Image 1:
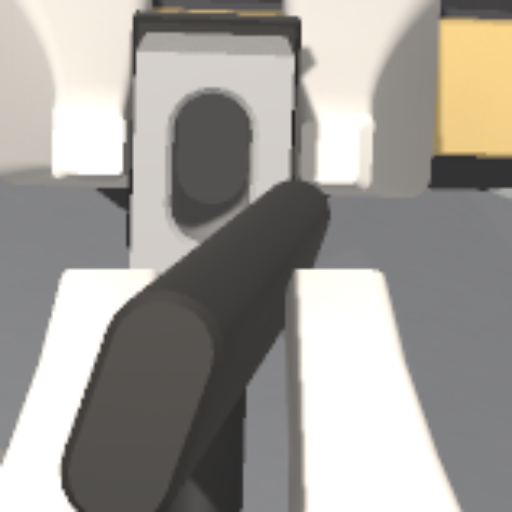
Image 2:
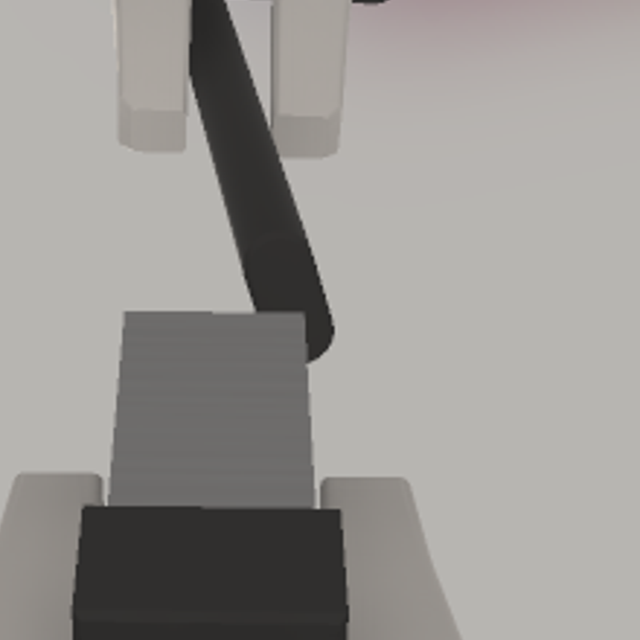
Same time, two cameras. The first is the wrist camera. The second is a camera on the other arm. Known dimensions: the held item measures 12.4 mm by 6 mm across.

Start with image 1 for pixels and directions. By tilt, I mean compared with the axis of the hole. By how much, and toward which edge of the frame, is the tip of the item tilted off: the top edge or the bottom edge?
3° toward the bottom edge

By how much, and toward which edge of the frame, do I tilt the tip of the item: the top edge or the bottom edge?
3° toward the top edge

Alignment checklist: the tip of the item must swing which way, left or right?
left

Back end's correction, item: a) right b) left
a

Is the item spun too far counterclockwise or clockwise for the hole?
Clockwise

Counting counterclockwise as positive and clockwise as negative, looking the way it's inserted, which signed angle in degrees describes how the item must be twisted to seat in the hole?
18°

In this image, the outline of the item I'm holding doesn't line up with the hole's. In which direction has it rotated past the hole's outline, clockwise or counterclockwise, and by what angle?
Clockwise, 18°.

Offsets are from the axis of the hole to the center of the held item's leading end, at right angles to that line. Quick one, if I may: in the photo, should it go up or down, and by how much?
Up, 5.5 mm

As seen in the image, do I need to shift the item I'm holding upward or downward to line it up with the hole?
upward

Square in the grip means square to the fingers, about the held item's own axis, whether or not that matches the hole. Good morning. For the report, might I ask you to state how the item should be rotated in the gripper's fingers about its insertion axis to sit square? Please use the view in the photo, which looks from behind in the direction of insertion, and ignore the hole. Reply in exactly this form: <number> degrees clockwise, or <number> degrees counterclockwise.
20 degrees counterclockwise

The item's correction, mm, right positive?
-6.1 mm
